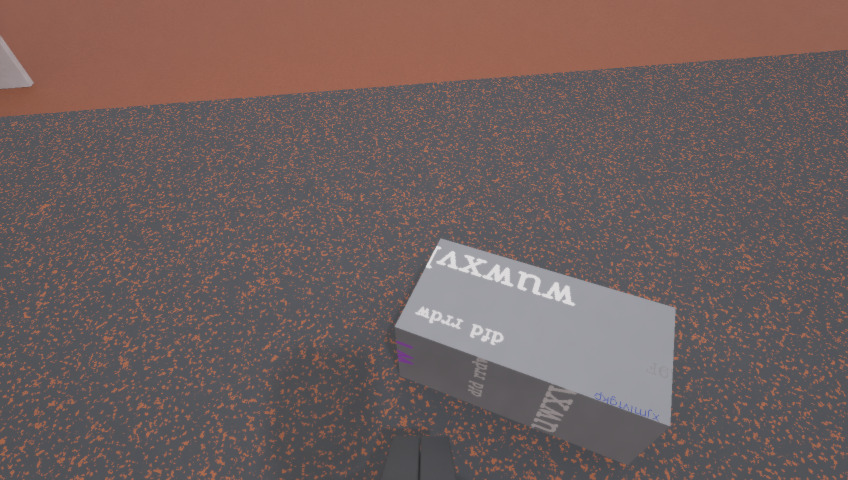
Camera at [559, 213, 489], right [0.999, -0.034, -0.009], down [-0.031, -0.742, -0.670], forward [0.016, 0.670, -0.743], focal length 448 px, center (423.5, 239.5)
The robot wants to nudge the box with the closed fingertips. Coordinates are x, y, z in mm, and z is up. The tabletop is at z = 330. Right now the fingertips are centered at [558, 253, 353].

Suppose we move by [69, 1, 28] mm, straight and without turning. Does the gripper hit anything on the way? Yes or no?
No
